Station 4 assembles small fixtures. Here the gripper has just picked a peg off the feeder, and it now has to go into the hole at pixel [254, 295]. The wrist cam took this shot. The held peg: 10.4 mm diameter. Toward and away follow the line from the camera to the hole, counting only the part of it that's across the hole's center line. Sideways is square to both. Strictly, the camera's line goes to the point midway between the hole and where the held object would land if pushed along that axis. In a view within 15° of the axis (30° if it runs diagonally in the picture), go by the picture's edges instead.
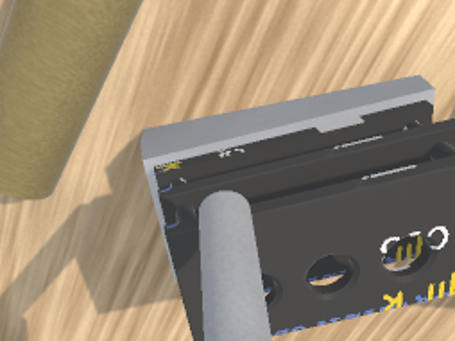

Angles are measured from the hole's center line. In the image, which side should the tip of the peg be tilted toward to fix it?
Left
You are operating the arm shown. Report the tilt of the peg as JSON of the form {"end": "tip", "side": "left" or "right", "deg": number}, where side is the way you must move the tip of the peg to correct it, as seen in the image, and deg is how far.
{"end": "tip", "side": "left", "deg": 8}
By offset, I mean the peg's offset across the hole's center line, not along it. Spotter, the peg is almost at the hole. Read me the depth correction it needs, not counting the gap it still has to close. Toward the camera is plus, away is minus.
-28.5 mm
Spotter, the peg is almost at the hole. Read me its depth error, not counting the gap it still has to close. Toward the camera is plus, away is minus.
+28.5 mm
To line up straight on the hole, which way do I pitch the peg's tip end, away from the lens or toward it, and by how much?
Away from the lens, 5°
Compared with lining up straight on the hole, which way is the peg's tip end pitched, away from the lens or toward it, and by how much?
Toward the lens, 5°
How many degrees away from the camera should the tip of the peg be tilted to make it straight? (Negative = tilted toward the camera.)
5°
